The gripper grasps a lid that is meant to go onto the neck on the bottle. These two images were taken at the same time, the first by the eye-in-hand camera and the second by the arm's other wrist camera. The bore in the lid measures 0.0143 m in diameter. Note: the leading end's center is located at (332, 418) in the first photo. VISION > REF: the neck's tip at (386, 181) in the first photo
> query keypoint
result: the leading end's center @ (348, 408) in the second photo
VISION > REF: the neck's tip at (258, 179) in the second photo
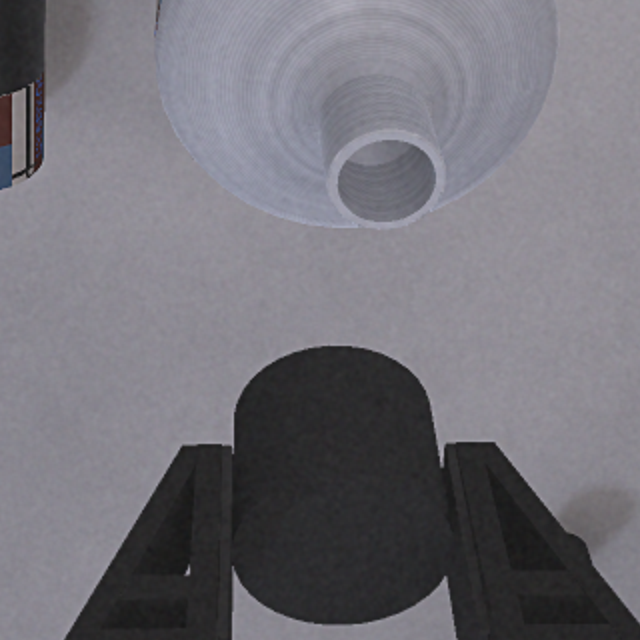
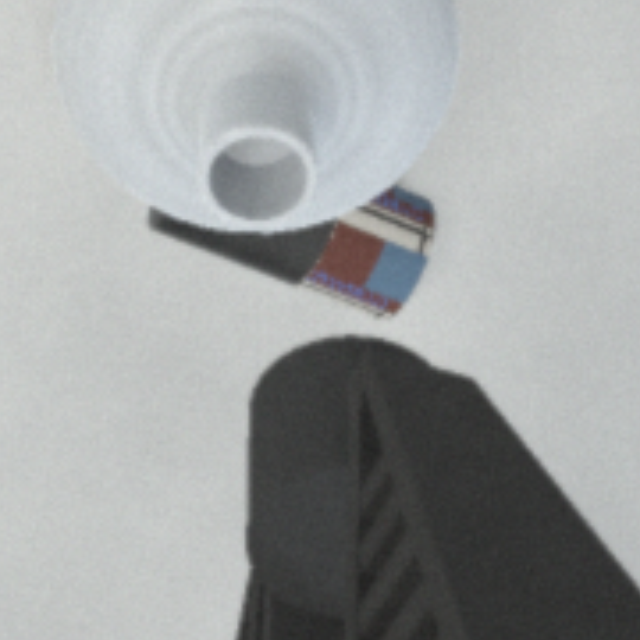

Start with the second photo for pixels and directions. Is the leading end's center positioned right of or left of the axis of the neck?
Right

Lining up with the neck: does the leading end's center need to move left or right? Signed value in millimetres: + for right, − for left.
-7.4

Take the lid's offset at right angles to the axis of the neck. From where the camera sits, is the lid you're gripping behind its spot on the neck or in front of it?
Behind

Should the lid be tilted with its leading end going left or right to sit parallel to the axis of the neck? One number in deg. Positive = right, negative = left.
-1

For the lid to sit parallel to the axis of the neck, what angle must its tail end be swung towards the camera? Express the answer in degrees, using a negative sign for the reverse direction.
2
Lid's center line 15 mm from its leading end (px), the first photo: (342, 550)
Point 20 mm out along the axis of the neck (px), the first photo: (416, 306)
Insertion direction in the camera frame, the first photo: [-0.05, -0.51, 0.86]
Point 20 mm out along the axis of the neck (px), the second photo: (259, 301)
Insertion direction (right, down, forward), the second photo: [-0.03, -0.48, 0.88]
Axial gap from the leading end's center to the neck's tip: 21.9 mm
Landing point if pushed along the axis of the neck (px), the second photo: (334, 265)
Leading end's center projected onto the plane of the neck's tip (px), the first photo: (313, 271)
